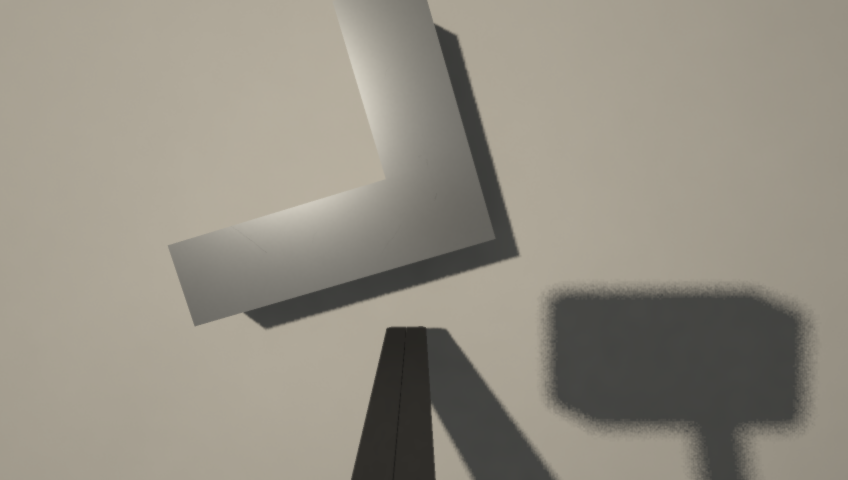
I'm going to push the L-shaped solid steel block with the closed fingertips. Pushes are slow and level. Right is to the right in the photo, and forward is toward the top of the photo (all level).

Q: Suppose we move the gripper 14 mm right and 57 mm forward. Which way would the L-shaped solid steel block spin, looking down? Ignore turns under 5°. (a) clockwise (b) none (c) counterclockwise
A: c

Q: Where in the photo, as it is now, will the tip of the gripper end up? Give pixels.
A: (453, 158)

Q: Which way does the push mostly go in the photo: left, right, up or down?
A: up

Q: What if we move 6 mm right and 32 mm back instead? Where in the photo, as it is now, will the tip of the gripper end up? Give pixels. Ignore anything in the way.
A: (426, 433)
